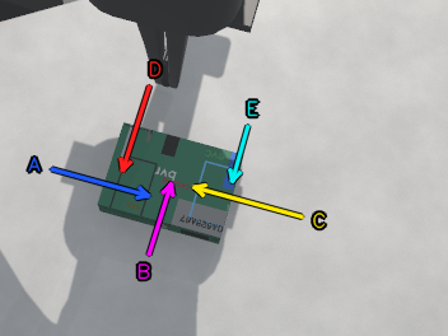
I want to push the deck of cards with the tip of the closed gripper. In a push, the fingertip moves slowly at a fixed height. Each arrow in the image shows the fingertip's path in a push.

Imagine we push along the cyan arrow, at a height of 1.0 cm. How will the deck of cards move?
It slides, and turns clockwise by about 20° (seen from above).
